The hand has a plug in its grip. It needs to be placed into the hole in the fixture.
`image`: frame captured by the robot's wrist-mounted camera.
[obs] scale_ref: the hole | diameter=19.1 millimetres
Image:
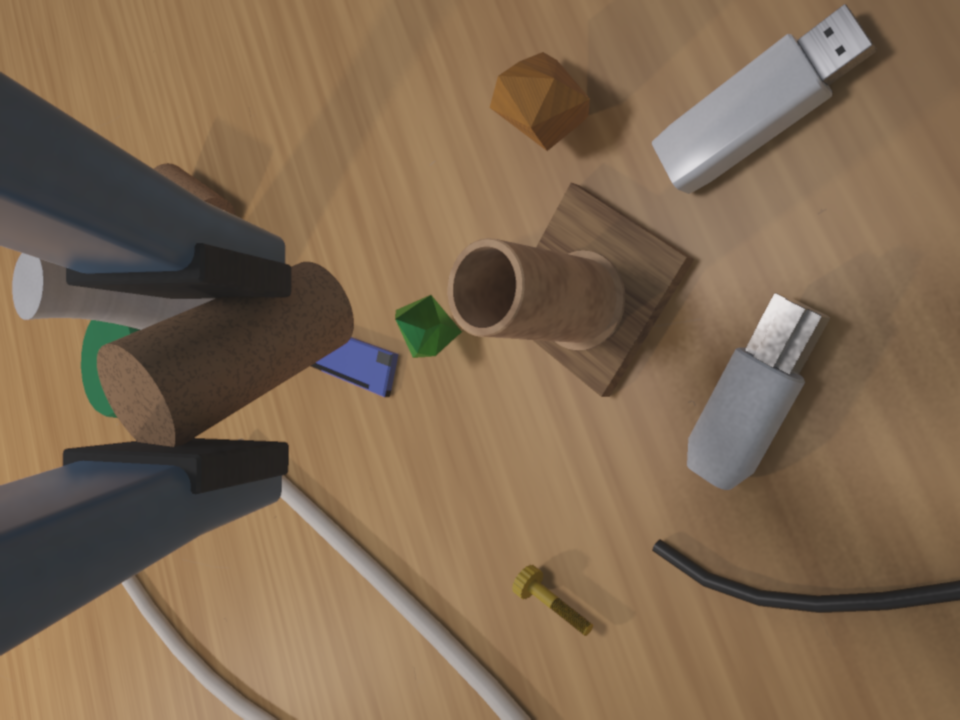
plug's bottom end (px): [320, 305]
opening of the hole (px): [483, 287]
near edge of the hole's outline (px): [516, 290]
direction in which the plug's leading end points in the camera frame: [0.60, -0.42, 0.68]
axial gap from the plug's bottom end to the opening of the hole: 46 mm
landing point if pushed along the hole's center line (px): [473, 318]

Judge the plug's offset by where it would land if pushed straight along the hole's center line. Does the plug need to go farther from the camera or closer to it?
Closer to the camera, by 2 mm.

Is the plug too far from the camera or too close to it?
Too far from the camera, by 2 mm.

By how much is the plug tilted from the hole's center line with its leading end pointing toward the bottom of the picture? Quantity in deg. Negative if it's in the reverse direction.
-26

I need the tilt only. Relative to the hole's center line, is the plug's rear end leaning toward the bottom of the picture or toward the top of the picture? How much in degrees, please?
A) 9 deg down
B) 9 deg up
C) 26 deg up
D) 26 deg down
D
